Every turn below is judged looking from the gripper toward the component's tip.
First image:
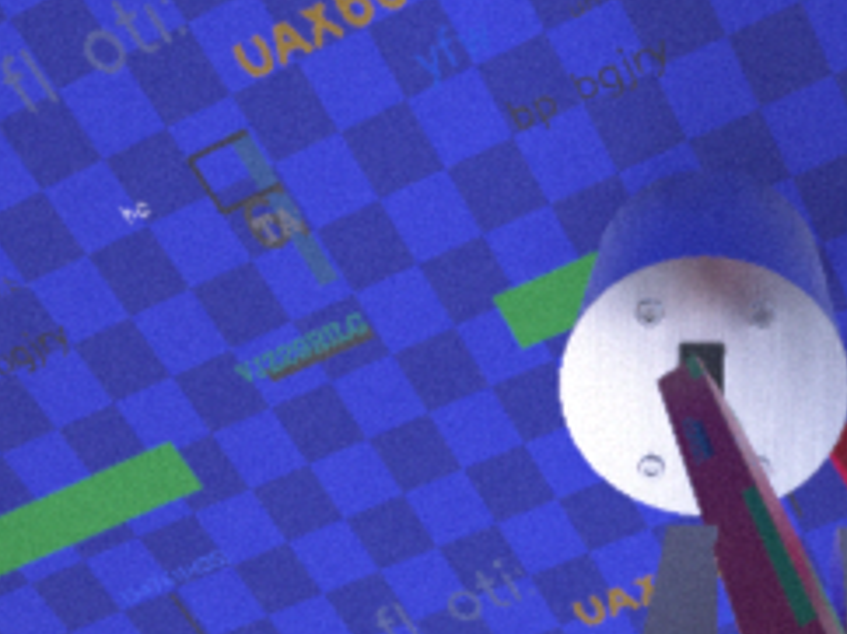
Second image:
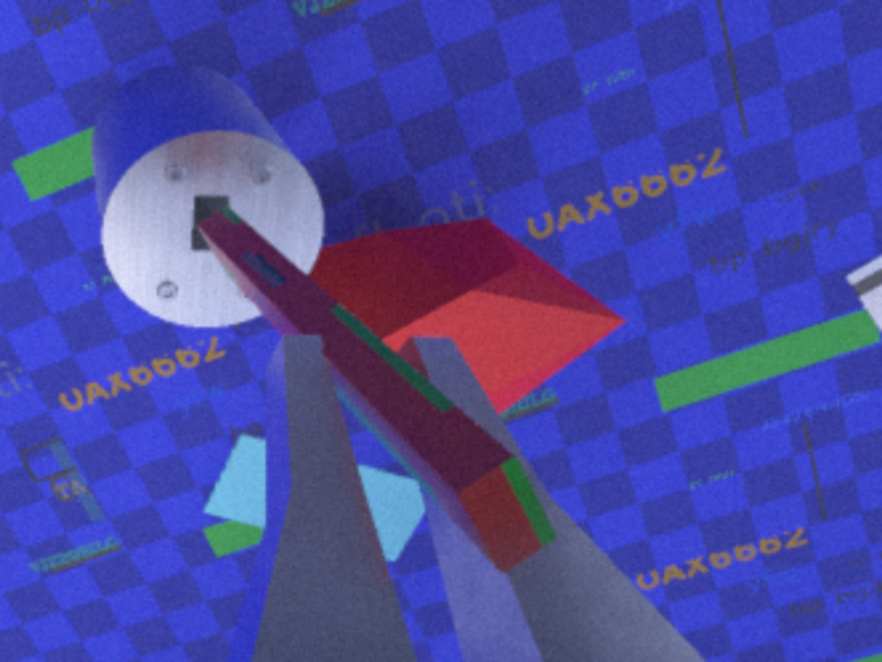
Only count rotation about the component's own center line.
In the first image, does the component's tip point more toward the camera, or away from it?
Away

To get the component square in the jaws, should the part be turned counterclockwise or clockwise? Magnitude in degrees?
Clockwise, 32°

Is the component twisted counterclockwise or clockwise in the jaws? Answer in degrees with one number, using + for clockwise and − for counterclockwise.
-32
